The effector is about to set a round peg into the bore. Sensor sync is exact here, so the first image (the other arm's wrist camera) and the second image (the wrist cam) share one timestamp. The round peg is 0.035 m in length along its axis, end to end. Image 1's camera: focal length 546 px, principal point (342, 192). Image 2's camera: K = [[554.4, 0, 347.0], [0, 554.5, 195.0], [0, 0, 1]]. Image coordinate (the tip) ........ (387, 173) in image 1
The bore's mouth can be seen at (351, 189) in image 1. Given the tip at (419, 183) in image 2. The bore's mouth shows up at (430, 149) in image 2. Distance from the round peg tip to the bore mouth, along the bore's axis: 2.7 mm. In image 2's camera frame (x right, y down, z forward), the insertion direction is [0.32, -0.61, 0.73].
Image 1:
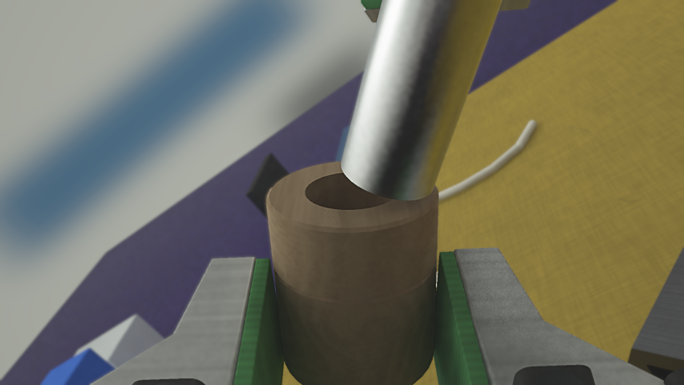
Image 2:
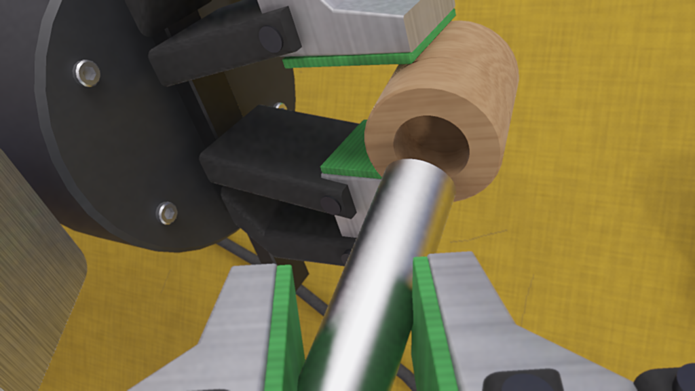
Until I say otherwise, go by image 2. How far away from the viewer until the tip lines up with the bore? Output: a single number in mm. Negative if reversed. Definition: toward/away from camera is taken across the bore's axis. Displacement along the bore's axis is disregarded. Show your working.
Image 2: tip at (419, 183), bore at (430, 149)
Image 1: tip at (387, 173), bore at (351, 189)
Let g be the gap along the axis, d the offset away from image 2's camera, and s the offset to the right in image 2
s ≈ 0.3 mm
In image 2 it looks 5.3 mm out along the axis: 0.58 g + 0.81 d = 5.3
In image 1 it looks 1.7 mm out along the axis: 0.92 g - 0.19 d + 0.35 s = 1.7
Solving: g = 2.7 mm, d = 4.6 mm
Answer: -4.6
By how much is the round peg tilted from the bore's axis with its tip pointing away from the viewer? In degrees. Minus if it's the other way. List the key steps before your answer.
If it were straight, the round peg would be seen about 39° from end-on
It's seen about 56° from end-on
Its back end leans 56 - 39 = 17° away from the viewer, so its tip points toward the viewer
Answer: -17
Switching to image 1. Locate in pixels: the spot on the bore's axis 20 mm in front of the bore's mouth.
(344, 18)
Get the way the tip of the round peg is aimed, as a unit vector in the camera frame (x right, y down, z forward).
[-0.22, 0.83, 0.51]
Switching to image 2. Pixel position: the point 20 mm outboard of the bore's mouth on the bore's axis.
(396, 238)
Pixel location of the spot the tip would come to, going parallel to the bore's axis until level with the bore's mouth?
(423, 172)
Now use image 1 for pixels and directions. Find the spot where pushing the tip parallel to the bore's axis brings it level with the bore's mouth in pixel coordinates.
(387, 194)
